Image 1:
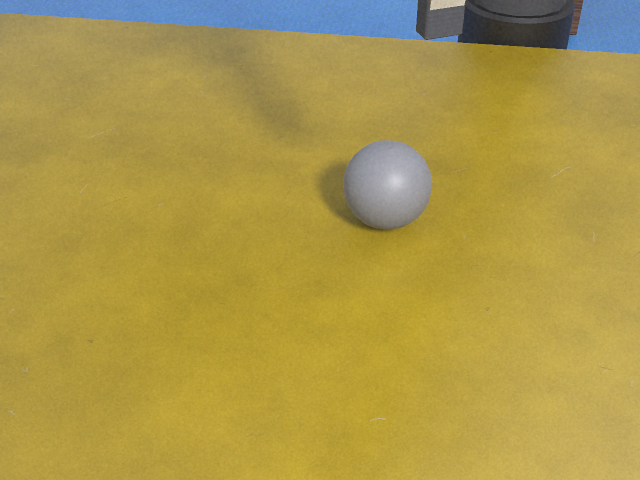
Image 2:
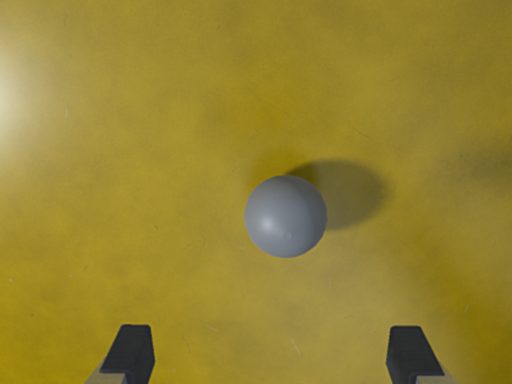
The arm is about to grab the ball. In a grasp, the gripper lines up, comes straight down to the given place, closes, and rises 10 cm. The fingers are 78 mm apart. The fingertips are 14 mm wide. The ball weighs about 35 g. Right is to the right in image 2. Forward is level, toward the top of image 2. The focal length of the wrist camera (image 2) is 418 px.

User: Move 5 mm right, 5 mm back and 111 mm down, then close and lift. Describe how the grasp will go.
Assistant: It's held firmly, and lifts cleanly.
